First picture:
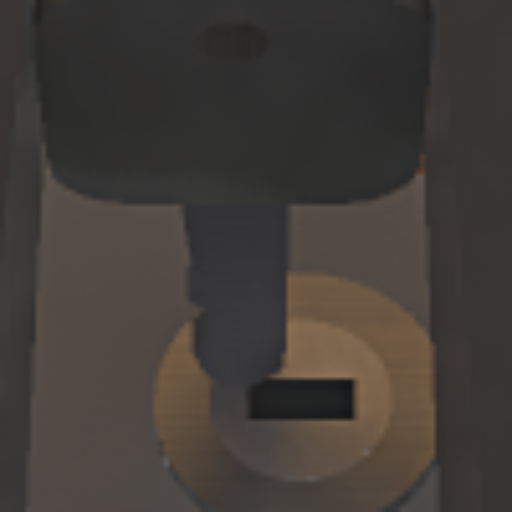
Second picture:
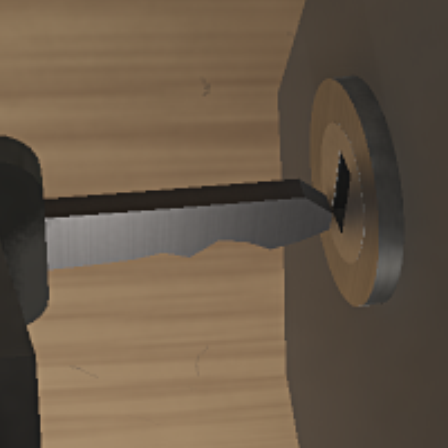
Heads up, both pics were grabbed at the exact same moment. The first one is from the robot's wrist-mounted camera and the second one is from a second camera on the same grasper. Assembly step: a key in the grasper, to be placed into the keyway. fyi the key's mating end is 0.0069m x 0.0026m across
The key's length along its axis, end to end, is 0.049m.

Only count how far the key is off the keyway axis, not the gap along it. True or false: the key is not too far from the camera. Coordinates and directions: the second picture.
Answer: False

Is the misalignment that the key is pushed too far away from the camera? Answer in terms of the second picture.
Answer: Yes

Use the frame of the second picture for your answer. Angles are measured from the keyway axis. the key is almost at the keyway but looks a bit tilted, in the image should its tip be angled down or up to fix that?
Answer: its tip should be angled up.

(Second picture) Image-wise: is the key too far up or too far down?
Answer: Too far down

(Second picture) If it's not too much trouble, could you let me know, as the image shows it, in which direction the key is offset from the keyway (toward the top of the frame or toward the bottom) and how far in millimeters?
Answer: Toward the bottom of the frame, 2 mm
